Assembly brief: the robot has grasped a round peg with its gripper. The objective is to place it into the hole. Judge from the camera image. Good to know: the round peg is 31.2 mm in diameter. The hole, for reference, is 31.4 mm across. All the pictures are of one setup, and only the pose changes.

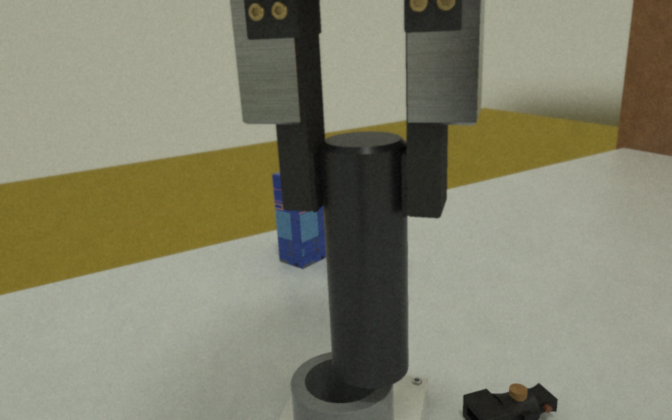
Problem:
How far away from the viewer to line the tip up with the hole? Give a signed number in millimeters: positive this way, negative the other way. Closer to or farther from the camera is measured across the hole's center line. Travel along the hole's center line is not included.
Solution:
+3.5
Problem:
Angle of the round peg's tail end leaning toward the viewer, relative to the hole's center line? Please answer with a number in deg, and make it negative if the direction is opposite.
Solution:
0
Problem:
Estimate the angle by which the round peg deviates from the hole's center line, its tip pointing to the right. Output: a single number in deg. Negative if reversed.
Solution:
0
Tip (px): (370, 368)
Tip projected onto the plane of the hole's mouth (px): (370, 383)

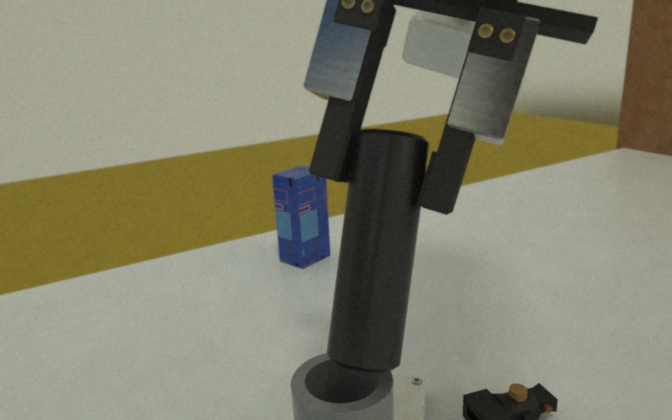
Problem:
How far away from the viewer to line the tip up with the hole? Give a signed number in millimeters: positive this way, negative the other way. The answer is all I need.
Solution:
-1.2
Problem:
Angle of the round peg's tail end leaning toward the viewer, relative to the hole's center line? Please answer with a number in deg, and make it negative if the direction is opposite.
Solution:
-18
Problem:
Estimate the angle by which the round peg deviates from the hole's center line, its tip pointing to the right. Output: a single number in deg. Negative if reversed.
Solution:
-10
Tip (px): (362, 362)
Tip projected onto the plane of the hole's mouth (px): (363, 376)
